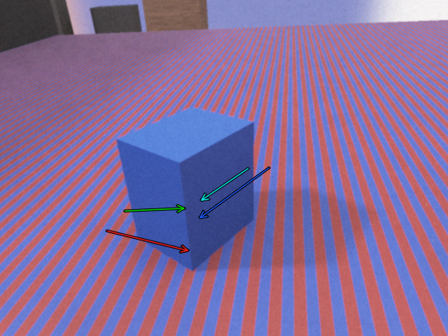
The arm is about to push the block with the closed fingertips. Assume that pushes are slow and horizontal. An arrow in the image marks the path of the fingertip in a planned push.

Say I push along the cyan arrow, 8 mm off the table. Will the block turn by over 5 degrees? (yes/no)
yes
